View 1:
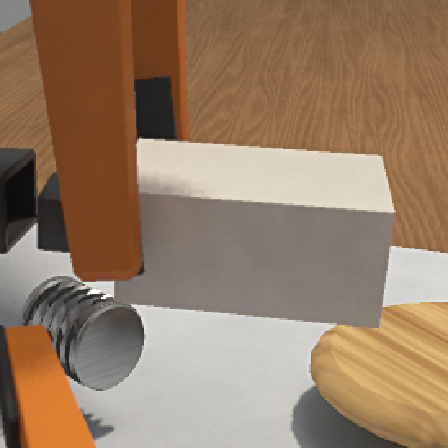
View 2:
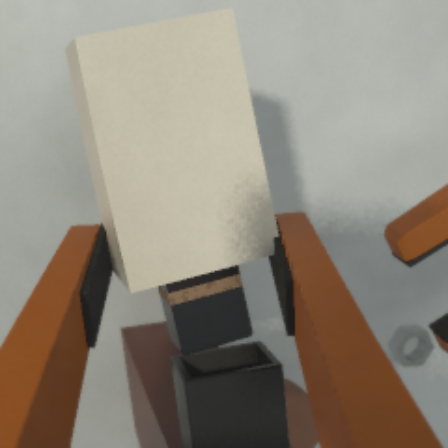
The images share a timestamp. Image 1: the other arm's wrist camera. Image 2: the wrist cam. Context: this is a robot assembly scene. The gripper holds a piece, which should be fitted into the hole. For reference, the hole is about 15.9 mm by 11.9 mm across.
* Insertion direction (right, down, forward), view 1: [-0.95, -0.06, 0.30]
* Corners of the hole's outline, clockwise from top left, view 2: (179, 356), (256, 343), (273, 363), (191, 377)
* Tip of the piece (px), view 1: (44, 210)

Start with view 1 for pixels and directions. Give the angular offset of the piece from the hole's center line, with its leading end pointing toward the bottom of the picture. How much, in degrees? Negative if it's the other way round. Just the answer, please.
-1

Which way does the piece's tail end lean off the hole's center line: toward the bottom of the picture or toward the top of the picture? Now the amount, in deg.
Down, 1 degree

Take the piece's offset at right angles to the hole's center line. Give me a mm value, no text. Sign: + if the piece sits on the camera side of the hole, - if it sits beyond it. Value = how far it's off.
-2.4

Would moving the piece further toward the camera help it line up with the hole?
Yes
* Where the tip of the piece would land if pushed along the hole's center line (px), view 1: (25, 208)
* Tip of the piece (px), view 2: (211, 339)

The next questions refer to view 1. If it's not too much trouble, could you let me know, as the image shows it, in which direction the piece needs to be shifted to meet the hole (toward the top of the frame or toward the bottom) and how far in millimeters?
Toward the top of the frame, 1.5 mm
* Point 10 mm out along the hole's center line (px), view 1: (73, 203)
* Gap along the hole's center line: 3.8 mm
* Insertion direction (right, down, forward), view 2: [0.08, 0.99, 0.10]
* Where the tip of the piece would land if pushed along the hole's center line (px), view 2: (213, 357)
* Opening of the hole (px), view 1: (21, 200)
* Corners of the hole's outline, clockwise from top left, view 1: (5, 182), (33, 157), (36, 216), (8, 245)
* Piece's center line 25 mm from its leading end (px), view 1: (178, 221)

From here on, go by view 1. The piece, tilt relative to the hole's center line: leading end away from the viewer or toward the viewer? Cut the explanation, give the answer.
Toward

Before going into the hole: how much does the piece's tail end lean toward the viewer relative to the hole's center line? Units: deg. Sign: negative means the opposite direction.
-7
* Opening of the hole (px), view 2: (225, 360)

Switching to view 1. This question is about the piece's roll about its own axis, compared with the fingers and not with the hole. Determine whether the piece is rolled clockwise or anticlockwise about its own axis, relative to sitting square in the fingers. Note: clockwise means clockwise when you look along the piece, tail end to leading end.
Anticlockwise
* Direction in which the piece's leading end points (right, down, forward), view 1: [-0.98, -0.08, 0.19]
